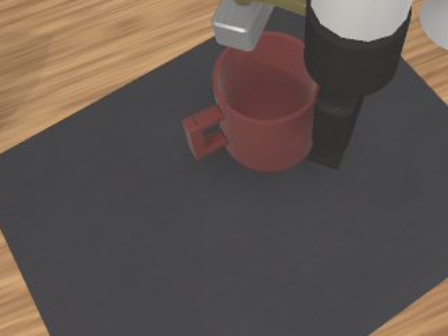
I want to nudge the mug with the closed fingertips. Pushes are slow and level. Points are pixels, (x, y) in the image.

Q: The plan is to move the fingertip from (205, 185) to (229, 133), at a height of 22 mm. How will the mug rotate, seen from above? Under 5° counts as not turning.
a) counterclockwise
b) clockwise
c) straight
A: b
